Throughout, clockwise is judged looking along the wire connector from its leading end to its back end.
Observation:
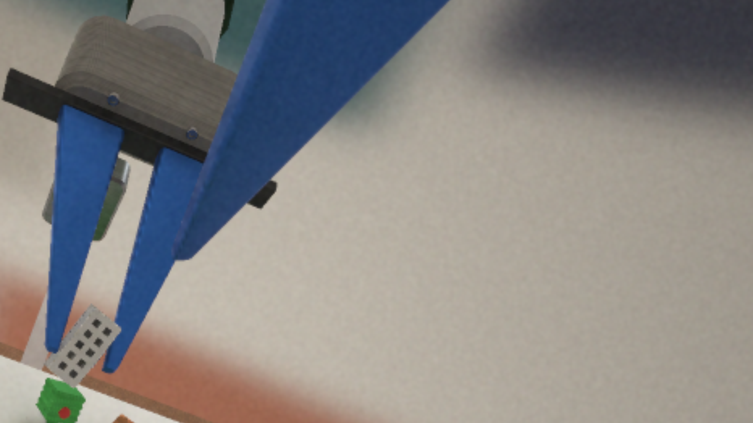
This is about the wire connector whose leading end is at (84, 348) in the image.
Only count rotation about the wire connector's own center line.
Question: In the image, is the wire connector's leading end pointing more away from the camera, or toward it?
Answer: toward
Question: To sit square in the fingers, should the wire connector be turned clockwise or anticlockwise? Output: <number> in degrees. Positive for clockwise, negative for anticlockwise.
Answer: -17.8
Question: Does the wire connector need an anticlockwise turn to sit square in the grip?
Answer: yes
